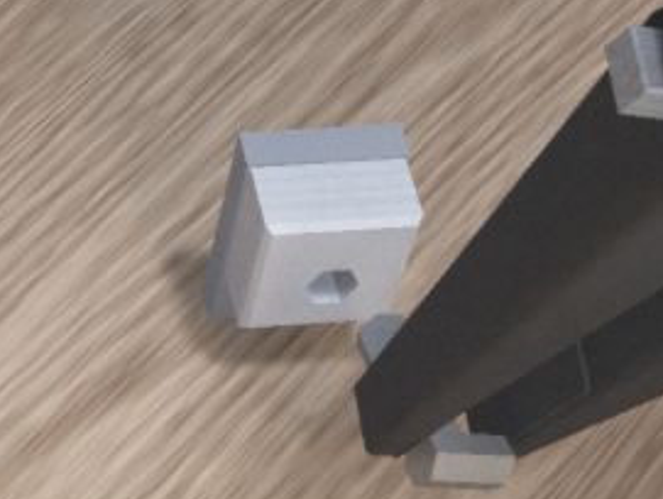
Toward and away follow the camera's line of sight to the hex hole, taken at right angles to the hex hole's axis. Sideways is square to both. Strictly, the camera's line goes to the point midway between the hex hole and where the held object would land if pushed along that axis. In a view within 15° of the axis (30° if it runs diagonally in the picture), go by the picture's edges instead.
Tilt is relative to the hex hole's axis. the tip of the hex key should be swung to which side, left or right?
right
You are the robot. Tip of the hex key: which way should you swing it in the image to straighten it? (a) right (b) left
a
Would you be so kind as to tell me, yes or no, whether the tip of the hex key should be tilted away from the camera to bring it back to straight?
No
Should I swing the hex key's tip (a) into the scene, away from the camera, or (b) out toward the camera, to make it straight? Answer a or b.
b
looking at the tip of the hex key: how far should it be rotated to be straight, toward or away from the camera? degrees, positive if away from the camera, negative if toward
-2°
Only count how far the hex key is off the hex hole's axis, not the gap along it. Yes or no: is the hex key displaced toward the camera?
Yes
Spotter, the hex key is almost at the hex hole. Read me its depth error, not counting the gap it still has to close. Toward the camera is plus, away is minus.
+4 mm
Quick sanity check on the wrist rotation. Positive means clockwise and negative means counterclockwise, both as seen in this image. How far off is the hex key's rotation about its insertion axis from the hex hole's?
17°
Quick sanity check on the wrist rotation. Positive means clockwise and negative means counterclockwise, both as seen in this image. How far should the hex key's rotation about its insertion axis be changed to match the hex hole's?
-17°
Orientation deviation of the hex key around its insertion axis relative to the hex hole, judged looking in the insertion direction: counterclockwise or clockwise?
clockwise
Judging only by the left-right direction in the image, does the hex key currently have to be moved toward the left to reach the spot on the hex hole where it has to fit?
Yes
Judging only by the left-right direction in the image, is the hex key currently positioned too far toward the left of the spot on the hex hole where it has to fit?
No
